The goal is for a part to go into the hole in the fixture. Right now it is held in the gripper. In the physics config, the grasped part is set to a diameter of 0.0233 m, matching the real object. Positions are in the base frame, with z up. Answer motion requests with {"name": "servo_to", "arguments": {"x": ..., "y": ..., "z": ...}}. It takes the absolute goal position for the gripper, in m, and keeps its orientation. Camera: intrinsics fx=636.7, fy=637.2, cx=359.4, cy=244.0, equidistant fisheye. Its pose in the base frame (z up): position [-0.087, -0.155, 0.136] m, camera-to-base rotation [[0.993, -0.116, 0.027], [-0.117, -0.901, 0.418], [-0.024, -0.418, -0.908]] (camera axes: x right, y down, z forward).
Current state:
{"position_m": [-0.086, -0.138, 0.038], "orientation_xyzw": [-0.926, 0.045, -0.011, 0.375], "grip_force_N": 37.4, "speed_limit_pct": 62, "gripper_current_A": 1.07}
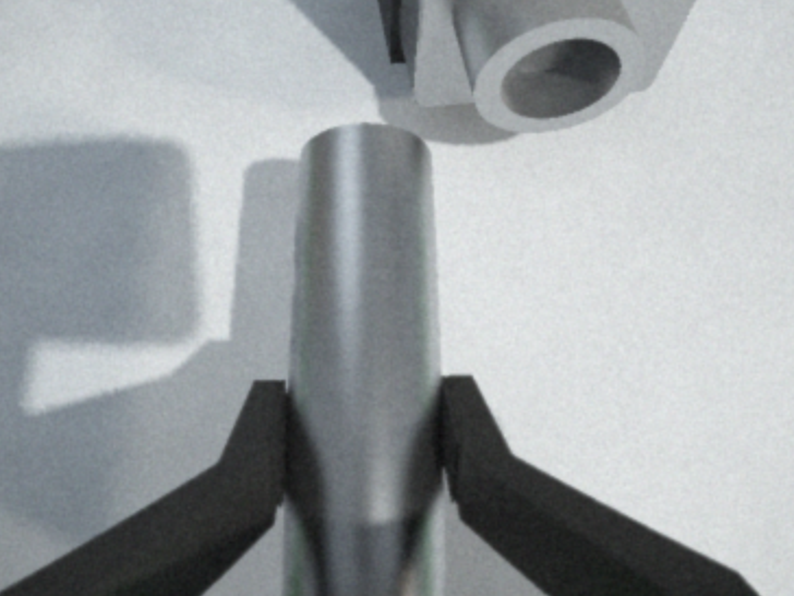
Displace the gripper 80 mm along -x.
{"name": "servo_to", "arguments": {"x": -0.166, "y": -0.138, "z": 0.038}}

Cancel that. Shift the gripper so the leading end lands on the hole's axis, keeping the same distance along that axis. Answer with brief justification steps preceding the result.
Now at [-0.086, -0.138, 0.038]
Move by [0.040, 0.000, 0.001]
x: -0.086 + 0.040 = -0.046
y: -0.138 + 0.000 = -0.138
z: 0.038 + 0.001 = 0.039
Answer: {"name": "servo_to", "arguments": {"x": -0.046, "y": -0.138, "z": 0.039}}
